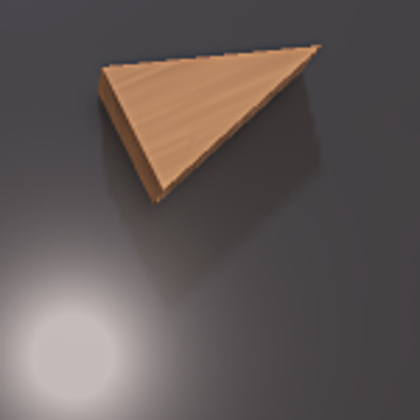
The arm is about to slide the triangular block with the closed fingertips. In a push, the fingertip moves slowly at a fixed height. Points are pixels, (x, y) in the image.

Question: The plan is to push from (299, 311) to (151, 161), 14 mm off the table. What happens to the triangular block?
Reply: It slides, and turns clockwise by about 25° (seen from above).
